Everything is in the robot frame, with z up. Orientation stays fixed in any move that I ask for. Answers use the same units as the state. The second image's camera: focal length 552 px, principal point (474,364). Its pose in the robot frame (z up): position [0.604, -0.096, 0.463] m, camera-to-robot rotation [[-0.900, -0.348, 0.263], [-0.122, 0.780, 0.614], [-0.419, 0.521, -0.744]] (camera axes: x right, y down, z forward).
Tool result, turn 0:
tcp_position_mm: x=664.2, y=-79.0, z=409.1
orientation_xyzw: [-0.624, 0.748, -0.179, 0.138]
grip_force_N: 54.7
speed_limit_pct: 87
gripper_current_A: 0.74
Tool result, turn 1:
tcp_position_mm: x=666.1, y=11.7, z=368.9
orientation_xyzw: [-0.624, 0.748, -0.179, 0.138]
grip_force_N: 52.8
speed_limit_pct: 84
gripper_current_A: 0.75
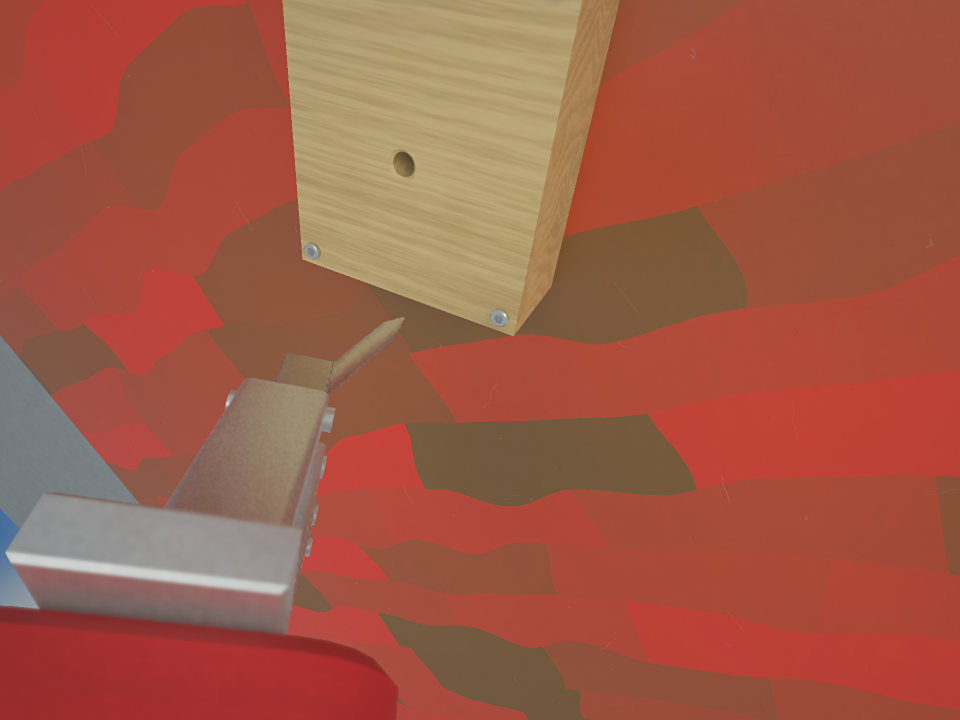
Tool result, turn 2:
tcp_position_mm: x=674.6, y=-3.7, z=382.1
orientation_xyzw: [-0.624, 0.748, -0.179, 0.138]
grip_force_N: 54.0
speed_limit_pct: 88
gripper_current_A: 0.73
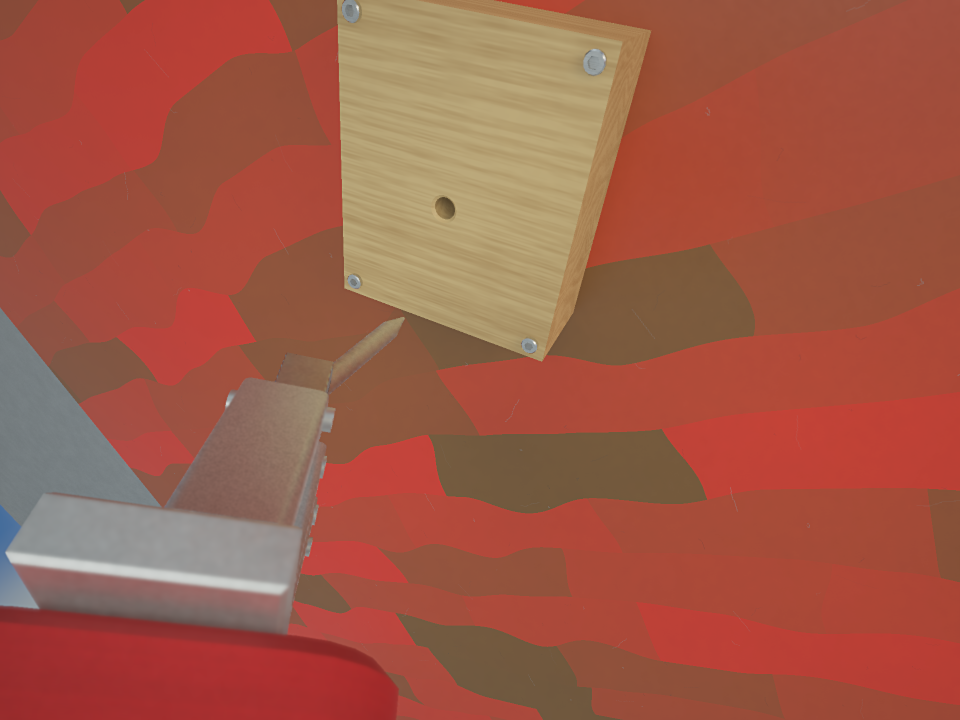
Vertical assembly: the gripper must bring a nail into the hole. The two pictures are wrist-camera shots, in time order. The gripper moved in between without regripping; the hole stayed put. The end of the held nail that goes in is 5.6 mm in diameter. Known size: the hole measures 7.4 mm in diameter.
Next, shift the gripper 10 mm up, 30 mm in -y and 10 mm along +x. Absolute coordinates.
x=684.6, y=-33.7, z=392.1
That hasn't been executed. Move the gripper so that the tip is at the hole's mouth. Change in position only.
x=5.0, y=-23.3, z=-31.9
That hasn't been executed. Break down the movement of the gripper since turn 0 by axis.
x=10.4, y=75.3, z=-27.0
